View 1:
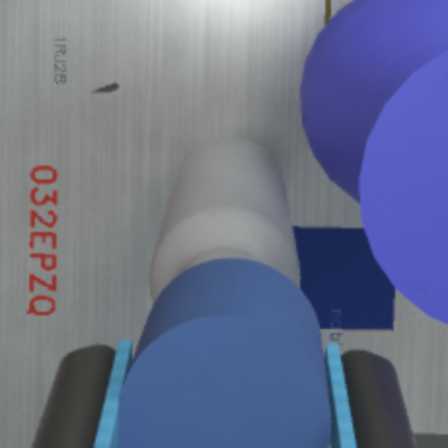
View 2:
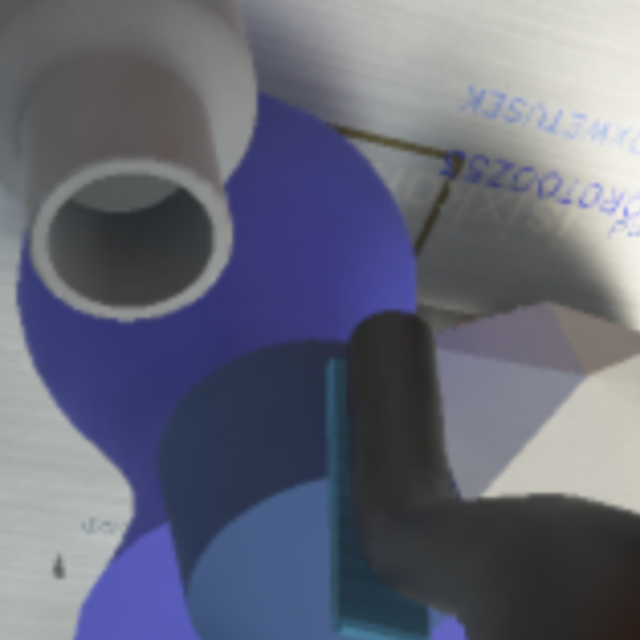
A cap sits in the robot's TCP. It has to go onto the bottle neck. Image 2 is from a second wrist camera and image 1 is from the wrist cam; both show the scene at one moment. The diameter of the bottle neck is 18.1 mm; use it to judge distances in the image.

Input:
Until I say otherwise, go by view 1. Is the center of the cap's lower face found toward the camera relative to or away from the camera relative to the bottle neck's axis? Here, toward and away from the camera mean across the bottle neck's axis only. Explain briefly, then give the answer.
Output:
View 1: leading end at (232, 345), bottle neck at (221, 344)
View 2: leading end at (292, 445), bottle neck at (131, 243)
Let g be the gap along the axis, d the offset away from view 1's camera, and s the offset to the right in view 1
s ≈ 1.5 mm
In view 1 it looks 0.0 mm out along the axis: 0.5 g + 0.86 d - 0.01 s = 0.0
In view 2 it looks 17.9 mm out along the axis: 0.61 g - 0.3 d + 0.74 s = 17.9
Solving: g = 21.4 mm, d = -12.4 mm
So: toward

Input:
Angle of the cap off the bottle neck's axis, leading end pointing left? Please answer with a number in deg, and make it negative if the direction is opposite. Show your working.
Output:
Leading end at (232, 345)
10 mm back along its center line: (227, 391)
If it were straight, that would be at (231, 394)
The difference has a component of 4.3 px left
At about 8.74 px/mm, that's 4.3 / 8.74 = 0.5 mm
Its back end leans asin(0.5 / 10) = 3° that way, so its leading end points right
So: -3

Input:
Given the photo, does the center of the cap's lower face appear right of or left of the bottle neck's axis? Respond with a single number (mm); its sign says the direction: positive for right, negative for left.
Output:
+1.5
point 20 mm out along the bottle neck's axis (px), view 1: (217, 430)
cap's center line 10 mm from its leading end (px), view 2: (319, 530)
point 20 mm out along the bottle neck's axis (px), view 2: (152, 397)
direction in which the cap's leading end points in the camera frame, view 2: [-0.23, -0.72, 0.66]
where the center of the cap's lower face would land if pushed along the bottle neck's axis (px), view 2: (257, 282)
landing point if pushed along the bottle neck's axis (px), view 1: (234, 268)
